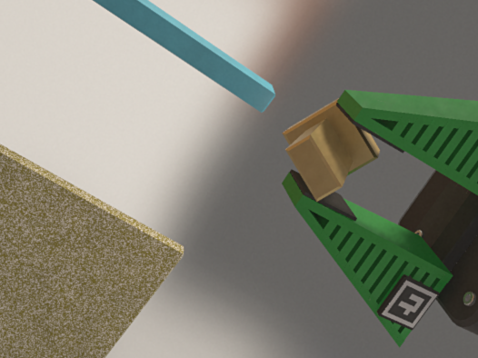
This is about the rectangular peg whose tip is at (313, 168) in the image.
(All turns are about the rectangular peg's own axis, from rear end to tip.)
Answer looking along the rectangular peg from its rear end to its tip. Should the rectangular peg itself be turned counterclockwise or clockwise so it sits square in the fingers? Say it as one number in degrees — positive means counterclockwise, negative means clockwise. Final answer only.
-25

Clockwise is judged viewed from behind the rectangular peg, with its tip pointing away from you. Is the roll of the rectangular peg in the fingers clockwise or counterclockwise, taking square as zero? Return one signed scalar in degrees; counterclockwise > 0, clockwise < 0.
25

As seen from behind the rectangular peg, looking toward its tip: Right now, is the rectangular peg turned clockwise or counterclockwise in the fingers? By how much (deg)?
counterclockwise, 25°

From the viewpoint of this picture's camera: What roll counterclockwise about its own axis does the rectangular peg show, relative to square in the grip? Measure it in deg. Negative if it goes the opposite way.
-25
